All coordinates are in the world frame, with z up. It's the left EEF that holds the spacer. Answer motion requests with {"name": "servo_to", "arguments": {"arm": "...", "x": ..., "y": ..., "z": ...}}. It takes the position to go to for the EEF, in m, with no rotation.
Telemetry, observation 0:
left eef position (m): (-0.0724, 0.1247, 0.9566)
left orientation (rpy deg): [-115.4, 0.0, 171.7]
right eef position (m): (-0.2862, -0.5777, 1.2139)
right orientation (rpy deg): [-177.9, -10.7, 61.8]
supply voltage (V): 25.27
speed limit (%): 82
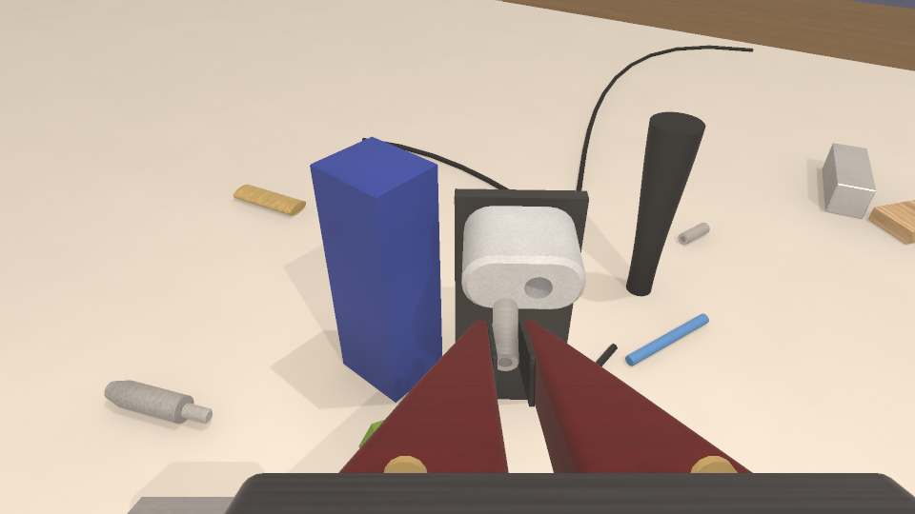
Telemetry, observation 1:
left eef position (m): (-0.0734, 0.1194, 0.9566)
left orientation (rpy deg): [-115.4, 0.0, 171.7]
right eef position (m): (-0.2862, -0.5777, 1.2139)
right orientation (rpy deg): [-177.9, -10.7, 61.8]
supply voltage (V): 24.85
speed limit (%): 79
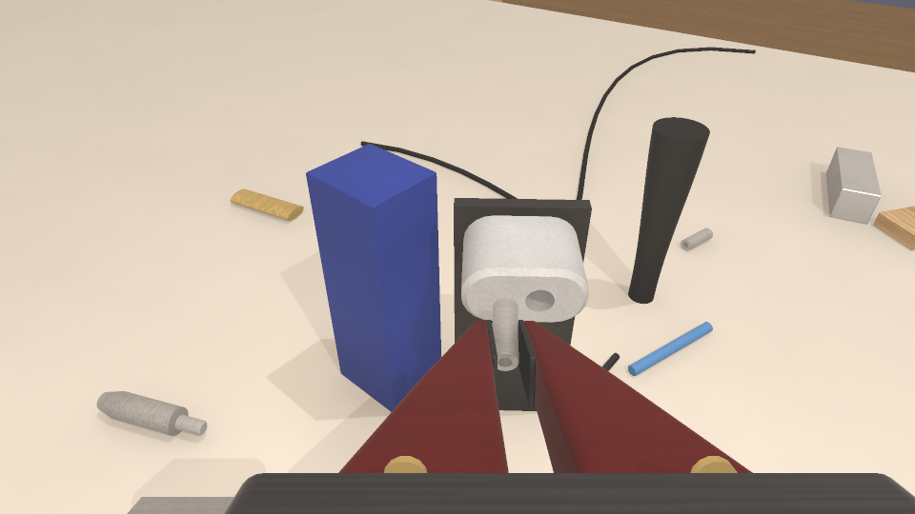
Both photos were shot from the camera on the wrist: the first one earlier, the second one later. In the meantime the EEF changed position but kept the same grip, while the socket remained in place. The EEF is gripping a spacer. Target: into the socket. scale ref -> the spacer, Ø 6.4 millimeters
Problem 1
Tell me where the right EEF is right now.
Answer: (-0.2862, -0.5777, 1.2139)

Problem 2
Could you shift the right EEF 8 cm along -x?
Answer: {"name": "servo_to", "arguments": {"arm": "right", "x": -0.3662, "y": -0.5777, "z": 1.2139}}

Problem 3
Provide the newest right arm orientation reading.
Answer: [-177.9, -10.7, 61.8]
